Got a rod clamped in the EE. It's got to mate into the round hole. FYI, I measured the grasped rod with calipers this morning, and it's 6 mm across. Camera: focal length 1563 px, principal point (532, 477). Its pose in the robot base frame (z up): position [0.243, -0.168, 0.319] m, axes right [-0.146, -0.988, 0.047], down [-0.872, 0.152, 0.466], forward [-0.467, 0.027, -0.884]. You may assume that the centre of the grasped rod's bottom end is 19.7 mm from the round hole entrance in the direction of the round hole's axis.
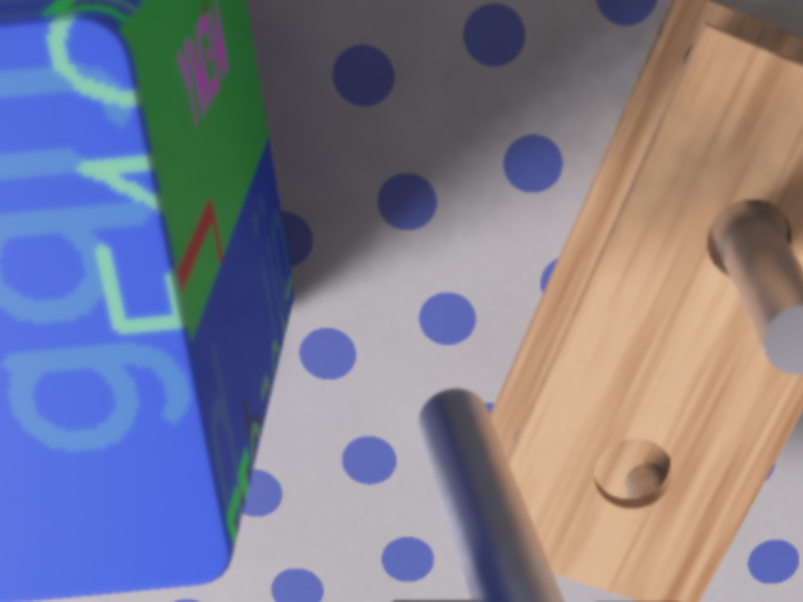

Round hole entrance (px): (633, 474)
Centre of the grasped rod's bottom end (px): (453, 420)
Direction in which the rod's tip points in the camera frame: [-0.20, -0.48, 0.86]
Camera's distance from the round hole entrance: 15.8 cm
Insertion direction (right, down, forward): [-0.05, -0.47, 0.88]
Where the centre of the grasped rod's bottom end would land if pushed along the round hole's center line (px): (453, 330)
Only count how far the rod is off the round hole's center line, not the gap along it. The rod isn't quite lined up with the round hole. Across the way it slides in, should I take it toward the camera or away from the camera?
away
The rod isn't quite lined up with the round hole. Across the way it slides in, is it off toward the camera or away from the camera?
toward
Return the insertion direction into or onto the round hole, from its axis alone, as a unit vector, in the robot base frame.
[0.00, 0.00, -1.00]
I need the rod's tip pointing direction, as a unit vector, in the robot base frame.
[0.05, 0.15, -0.99]
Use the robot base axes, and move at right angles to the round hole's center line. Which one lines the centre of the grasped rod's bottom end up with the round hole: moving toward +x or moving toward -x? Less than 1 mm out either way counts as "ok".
-x
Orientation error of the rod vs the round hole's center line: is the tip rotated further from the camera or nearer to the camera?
Nearer
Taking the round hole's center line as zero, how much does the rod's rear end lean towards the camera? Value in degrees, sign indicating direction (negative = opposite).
-2
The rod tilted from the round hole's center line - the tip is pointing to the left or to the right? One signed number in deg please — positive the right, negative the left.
-9
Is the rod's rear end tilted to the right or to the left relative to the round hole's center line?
Right
